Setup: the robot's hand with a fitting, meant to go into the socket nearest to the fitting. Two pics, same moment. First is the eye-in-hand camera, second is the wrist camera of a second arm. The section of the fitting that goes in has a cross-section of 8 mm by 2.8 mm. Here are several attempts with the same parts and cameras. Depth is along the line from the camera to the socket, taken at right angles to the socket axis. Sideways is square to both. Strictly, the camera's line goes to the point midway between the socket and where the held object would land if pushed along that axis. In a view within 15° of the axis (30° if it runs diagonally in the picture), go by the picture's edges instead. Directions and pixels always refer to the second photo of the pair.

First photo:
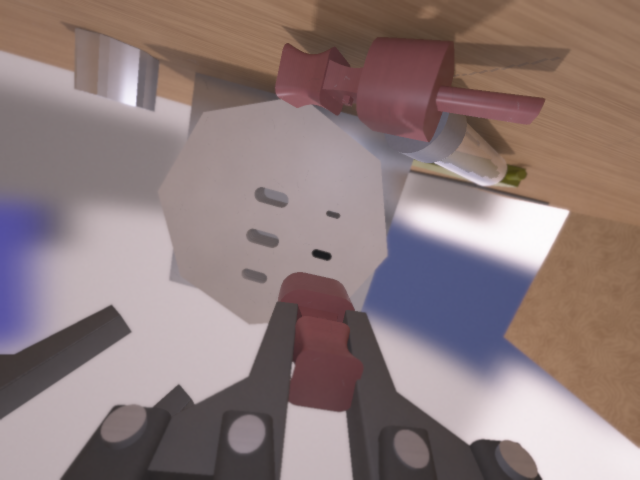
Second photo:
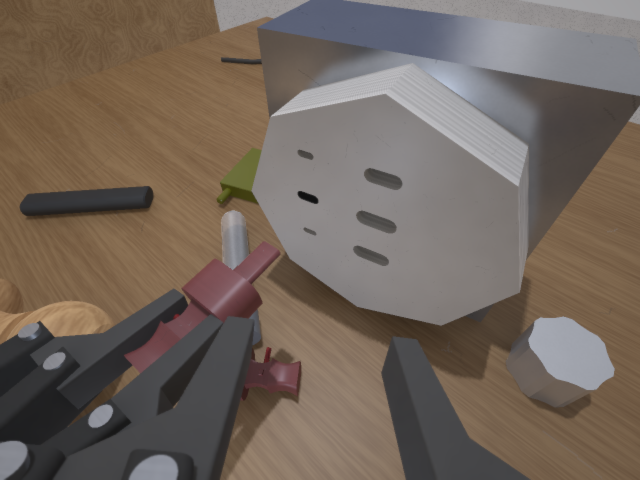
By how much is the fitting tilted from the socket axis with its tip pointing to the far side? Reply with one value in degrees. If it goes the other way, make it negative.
-8.3
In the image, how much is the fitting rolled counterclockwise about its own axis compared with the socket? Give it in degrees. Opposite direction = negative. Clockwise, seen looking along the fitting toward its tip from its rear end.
0.0
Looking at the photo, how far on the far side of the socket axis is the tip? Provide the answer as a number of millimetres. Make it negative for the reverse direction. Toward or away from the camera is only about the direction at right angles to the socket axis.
-1.7
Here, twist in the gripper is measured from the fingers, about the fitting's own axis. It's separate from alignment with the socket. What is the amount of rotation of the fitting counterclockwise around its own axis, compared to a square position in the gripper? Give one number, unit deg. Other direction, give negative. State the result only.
-6.3

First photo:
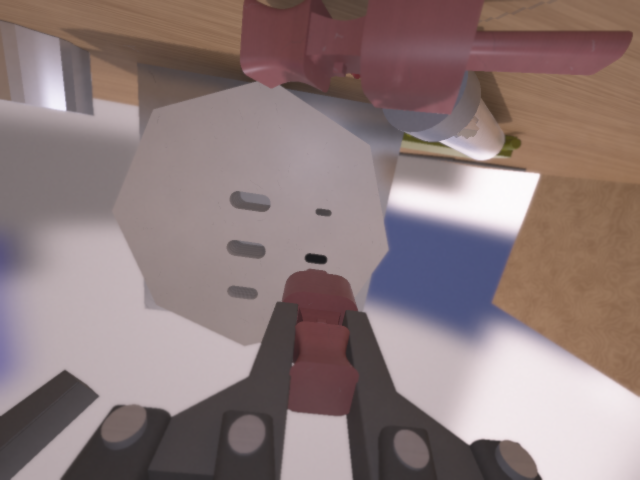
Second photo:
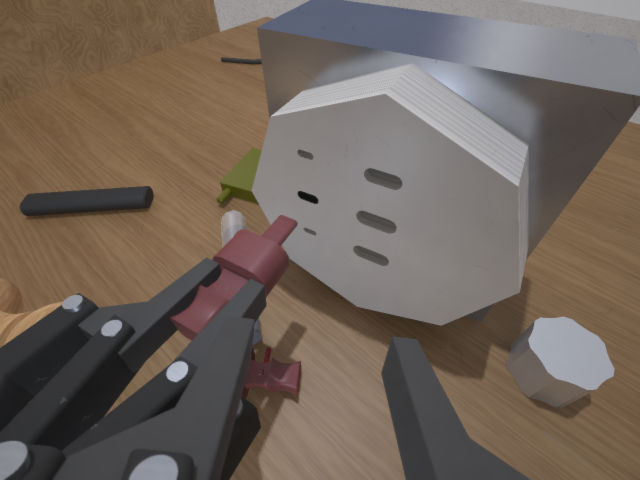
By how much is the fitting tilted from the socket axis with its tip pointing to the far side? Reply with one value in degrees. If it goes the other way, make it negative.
0.0
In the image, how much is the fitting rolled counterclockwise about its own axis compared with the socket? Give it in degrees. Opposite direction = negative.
0.0
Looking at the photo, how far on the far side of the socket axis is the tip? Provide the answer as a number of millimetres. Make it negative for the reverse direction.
0.0
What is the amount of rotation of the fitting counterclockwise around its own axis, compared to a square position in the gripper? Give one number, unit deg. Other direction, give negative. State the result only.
0.0

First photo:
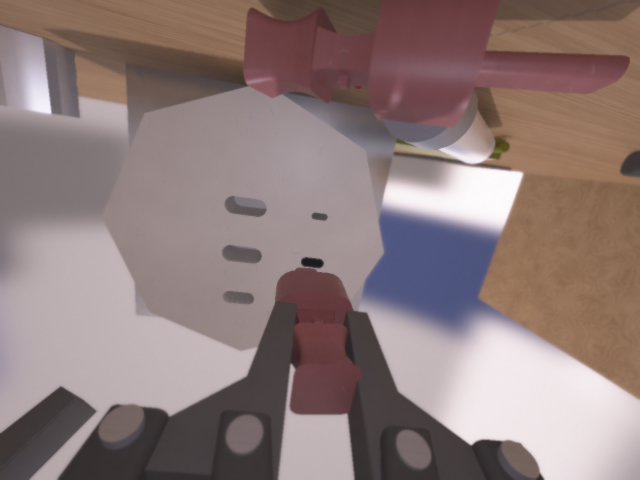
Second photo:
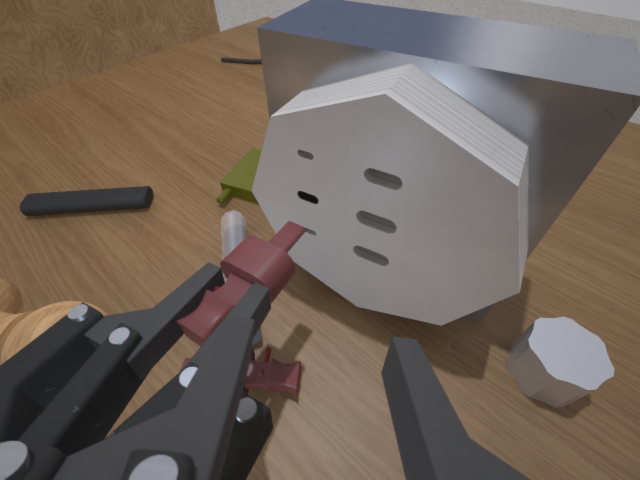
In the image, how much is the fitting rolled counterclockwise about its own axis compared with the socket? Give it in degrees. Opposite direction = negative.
1.0
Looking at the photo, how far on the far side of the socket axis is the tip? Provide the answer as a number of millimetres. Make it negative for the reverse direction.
0.1
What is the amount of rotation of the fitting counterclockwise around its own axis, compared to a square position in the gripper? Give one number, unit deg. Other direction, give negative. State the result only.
1.0
